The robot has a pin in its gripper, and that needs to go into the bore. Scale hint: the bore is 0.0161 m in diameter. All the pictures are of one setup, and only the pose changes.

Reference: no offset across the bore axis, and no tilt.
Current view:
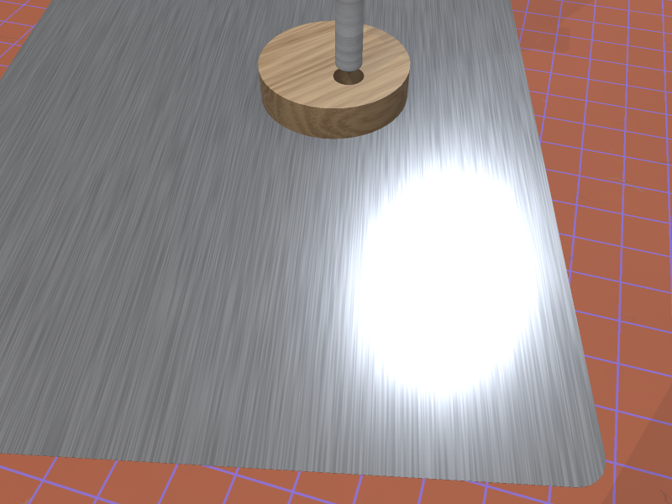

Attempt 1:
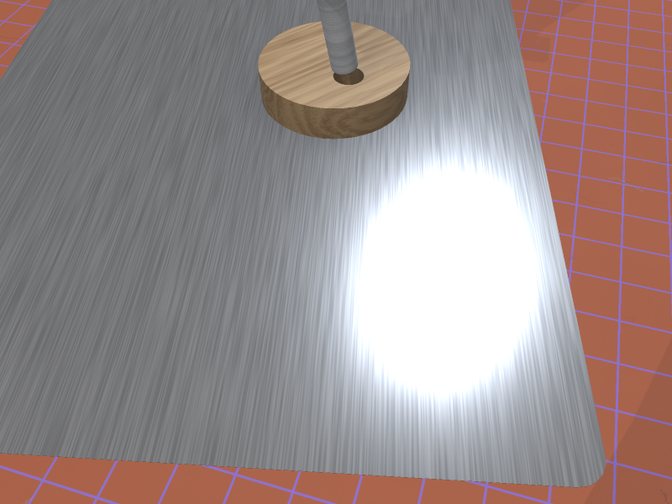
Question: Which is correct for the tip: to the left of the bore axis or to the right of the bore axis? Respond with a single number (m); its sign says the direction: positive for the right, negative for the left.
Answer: -0.0018

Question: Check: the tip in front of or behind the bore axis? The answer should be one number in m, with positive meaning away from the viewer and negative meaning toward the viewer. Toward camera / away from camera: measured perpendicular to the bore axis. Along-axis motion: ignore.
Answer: -0.0044

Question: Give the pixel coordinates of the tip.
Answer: (345, 68)

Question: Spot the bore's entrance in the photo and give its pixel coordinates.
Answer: (348, 75)

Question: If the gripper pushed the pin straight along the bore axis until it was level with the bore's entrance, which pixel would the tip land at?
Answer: (345, 80)

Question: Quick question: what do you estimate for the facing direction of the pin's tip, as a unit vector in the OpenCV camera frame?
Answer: [0.16, 0.56, 0.81]

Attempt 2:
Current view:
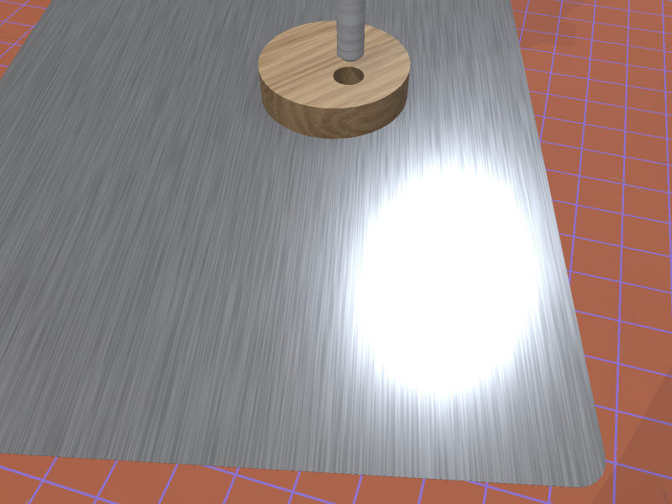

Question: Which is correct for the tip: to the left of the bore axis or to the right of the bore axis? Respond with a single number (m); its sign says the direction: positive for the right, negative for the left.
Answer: +0.0008

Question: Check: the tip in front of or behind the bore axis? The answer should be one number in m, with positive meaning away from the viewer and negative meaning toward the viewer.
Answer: +0.0001

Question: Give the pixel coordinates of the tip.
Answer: (350, 56)

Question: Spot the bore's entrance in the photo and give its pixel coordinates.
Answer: (348, 75)

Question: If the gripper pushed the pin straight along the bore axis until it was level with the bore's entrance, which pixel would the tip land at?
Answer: (350, 75)

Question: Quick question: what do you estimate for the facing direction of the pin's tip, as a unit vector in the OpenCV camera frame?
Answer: [0.01, 0.65, 0.76]

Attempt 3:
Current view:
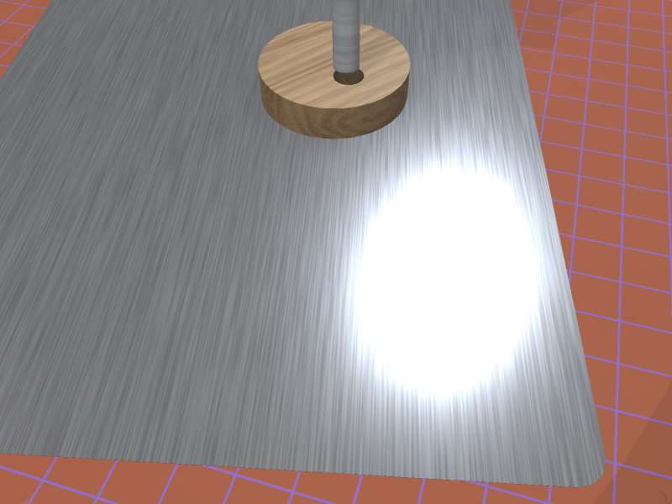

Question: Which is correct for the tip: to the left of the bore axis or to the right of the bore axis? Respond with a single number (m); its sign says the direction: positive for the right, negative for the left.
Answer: -0.0012

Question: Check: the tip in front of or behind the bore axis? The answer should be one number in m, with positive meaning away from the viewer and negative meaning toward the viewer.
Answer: +0.0015

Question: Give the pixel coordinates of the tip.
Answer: (346, 70)

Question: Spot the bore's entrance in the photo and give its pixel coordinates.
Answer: (348, 75)

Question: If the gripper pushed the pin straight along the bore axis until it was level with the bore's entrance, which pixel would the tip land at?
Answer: (346, 74)

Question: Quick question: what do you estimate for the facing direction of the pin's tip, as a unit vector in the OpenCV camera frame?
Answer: [0.02, 0.76, 0.65]

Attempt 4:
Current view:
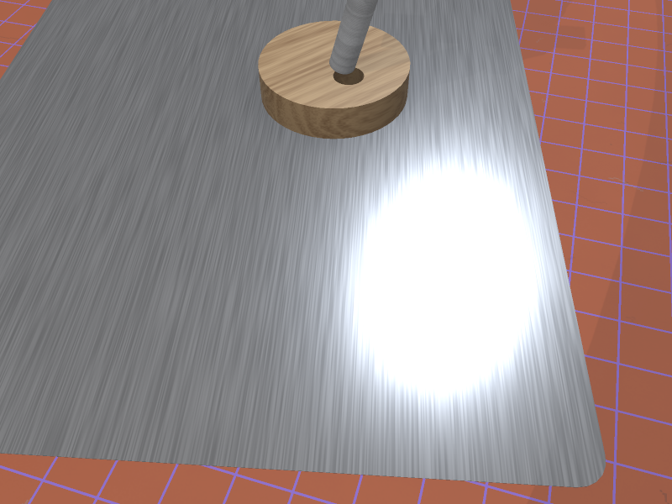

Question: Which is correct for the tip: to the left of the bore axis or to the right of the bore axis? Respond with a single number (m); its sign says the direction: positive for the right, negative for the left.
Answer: -0.0038

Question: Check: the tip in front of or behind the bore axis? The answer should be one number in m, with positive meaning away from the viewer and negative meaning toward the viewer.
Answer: +0.0036

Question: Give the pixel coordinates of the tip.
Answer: (341, 67)

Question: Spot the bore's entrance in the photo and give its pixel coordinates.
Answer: (348, 75)

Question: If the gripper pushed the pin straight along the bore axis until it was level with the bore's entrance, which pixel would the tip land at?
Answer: (341, 71)

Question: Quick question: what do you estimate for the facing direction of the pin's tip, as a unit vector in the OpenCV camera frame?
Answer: [-0.22, 0.49, 0.84]

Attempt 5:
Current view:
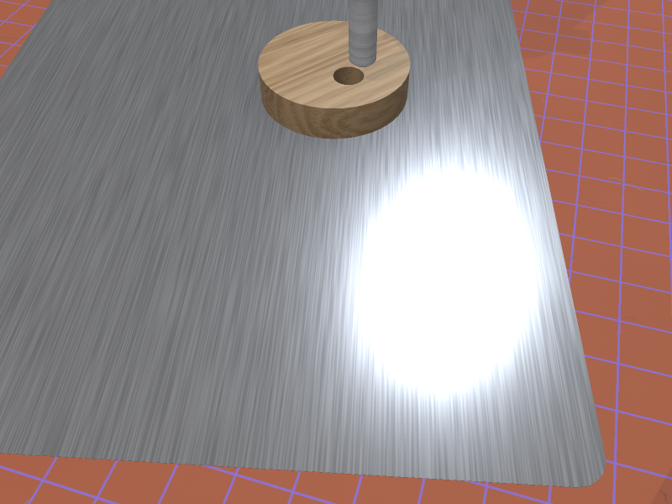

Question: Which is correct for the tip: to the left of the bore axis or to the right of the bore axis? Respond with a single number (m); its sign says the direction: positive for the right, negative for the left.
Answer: +0.0069

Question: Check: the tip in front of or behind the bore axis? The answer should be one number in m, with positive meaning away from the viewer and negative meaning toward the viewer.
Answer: -0.0040

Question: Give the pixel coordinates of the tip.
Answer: (362, 61)

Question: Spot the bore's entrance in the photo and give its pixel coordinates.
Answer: (348, 75)

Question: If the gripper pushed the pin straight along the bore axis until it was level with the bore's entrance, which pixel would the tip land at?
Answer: (361, 80)

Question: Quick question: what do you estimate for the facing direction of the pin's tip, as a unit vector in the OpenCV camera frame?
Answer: [0.02, 0.58, 0.82]

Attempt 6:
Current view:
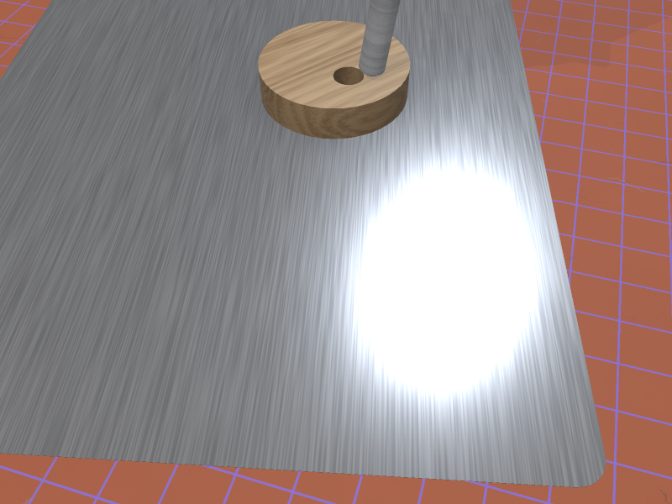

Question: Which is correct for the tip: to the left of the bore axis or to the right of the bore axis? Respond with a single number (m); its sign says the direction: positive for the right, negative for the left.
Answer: +0.0116

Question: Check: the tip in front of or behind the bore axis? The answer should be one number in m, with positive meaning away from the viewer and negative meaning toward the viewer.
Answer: +0.0010

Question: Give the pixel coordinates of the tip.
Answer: (371, 70)

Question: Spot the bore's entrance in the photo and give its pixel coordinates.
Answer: (348, 75)

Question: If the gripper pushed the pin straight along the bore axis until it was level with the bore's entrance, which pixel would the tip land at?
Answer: (371, 75)

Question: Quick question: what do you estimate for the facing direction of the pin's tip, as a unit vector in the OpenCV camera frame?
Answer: [-0.12, 0.58, 0.81]
